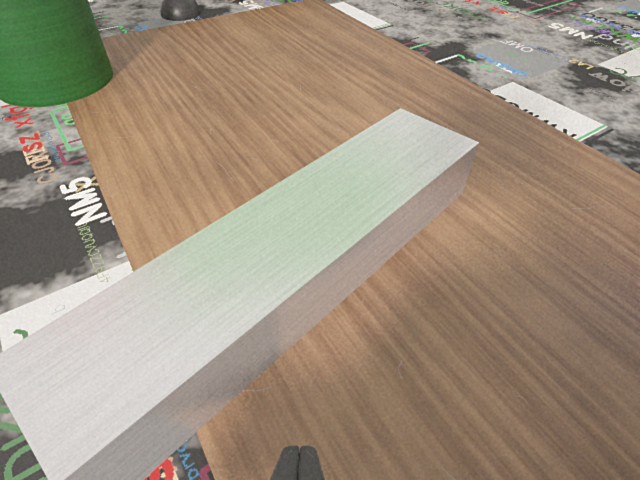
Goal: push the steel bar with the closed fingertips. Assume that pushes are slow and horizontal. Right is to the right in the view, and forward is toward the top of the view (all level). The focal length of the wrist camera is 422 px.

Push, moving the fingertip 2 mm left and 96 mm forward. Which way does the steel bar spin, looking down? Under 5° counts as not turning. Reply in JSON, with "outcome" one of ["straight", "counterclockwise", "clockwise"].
{"outcome": "straight"}
